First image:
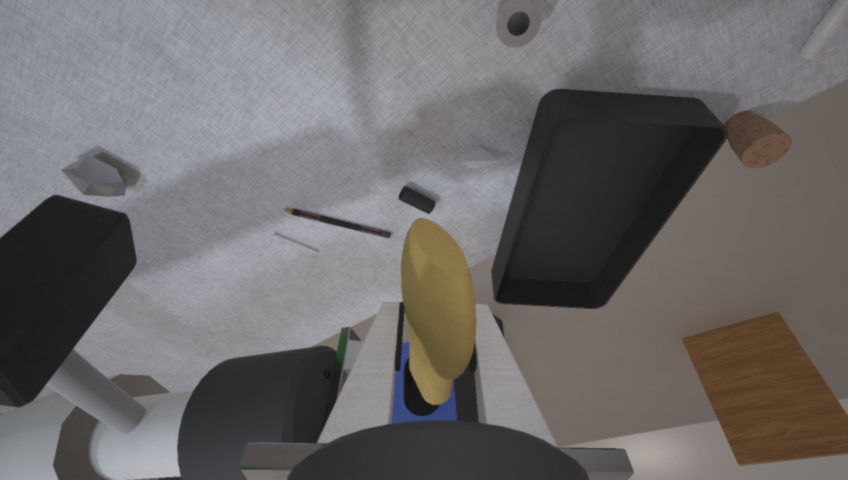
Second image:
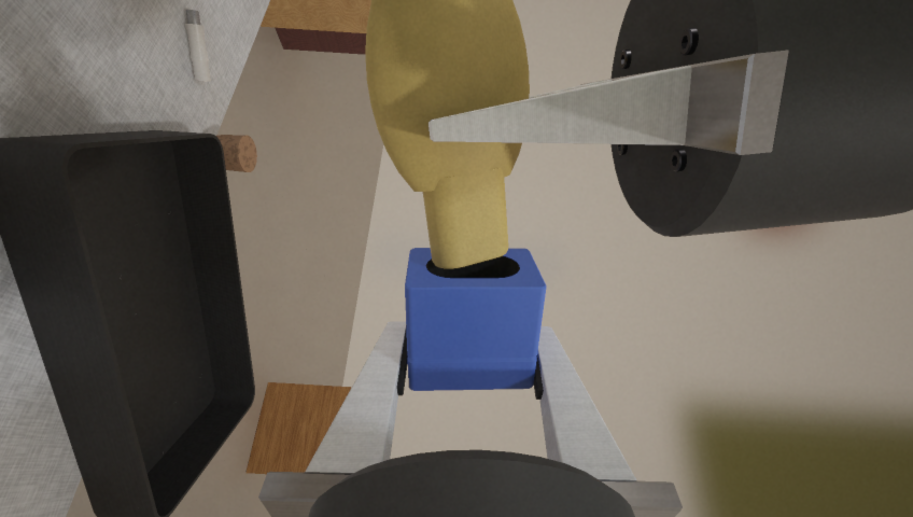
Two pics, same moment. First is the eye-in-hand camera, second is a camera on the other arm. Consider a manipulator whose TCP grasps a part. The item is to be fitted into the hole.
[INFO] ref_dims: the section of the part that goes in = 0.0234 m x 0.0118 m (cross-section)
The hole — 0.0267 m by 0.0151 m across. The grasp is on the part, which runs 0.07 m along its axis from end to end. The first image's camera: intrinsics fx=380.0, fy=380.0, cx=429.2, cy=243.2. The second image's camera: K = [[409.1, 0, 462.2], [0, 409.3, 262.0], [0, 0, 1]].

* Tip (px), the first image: (429, 379)
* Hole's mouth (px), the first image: (422, 382)
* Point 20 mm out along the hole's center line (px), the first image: (418, 358)
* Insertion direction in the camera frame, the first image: [0.05, 0.69, 0.72]
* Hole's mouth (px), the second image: (473, 265)
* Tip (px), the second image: (471, 256)
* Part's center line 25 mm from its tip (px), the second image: (462, 169)
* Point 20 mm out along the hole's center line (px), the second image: (476, 197)
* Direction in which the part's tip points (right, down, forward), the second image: [0.10, 0.93, 0.36]
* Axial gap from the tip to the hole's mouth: 1.4 mm
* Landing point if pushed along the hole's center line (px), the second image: (471, 260)
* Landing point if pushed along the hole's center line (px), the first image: (429, 380)
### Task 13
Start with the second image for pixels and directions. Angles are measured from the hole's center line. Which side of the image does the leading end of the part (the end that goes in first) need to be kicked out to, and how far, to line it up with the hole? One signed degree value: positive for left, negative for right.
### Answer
7°
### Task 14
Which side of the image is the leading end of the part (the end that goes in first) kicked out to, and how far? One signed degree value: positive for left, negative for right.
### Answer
-7°
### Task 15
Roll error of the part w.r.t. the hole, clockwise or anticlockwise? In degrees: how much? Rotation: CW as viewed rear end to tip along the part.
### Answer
Anticlockwise, 23°
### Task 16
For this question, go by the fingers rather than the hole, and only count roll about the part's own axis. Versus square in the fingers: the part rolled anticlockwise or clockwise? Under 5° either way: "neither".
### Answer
Anticlockwise
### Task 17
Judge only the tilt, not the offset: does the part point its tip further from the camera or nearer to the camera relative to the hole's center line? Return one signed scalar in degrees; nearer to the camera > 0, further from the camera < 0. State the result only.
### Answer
5
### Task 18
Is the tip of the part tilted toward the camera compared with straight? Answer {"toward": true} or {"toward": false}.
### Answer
{"toward": true}
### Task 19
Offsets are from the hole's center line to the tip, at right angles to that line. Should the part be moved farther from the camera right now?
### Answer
No
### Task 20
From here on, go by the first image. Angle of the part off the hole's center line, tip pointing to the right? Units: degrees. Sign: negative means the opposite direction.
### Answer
-6
